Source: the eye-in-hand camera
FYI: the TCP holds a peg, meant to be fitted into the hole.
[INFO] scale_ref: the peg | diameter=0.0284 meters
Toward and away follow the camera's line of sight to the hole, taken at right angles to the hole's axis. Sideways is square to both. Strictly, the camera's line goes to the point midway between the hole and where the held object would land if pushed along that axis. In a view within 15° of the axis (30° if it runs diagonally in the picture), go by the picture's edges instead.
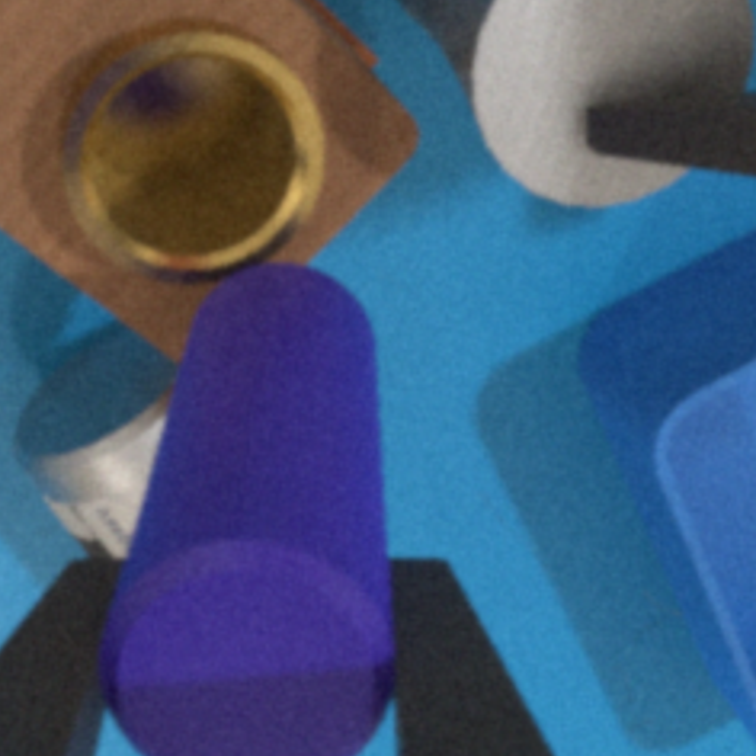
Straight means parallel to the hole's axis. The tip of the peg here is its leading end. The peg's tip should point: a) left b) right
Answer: a
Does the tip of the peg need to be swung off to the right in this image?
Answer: No.
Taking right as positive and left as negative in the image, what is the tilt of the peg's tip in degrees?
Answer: 9.9°
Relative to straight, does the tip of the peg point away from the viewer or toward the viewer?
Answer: away
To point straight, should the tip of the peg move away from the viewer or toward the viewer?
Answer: toward
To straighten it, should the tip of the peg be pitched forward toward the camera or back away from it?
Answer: The tip should be pitched forward toward the camera.
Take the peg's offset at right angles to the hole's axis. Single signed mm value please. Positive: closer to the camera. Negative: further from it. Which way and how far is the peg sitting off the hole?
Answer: -30.2
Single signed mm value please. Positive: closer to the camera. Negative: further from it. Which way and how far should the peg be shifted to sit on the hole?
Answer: 30.2
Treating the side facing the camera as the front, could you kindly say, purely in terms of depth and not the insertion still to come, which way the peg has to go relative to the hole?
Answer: Toward the front
